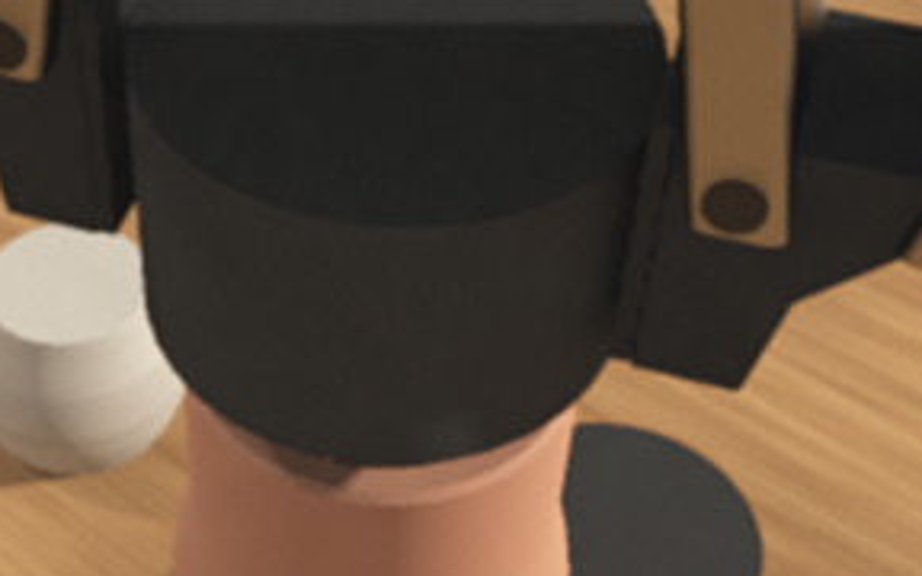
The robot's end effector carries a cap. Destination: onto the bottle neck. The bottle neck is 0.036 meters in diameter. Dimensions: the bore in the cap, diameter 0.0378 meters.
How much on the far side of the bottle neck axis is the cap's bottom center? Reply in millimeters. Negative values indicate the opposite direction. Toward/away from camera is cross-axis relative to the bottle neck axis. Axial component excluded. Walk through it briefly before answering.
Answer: Bottom at (381, 280), bottle neck at (381, 340)
Gap along the axis ≈ 8.3 mm
Pushed straight on, it lands at (378, 345)
Its miss has a component of 5.1 px toward the camera
Scale that way ≈ 8.17 px/mm
Offset = 5.1 / 8.17 = 0.6 mm
Answer: -0.6
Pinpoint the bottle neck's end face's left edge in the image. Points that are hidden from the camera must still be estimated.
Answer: (191, 328)
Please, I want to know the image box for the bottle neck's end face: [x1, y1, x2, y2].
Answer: [190, 210, 573, 492]
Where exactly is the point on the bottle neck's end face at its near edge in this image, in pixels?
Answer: (372, 492)
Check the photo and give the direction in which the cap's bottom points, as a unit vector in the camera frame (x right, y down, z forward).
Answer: [0.01, 0.72, 0.69]
